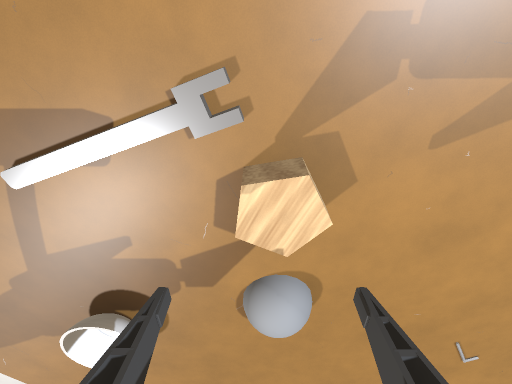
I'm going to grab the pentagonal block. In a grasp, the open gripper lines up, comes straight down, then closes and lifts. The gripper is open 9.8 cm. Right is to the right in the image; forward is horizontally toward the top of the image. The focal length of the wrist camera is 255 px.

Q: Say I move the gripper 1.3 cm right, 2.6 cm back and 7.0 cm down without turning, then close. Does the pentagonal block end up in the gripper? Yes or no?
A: No

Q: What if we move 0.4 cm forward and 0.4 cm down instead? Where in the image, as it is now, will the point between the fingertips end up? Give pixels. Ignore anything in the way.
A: [261, 281]

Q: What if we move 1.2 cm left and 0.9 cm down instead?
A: [239, 279]
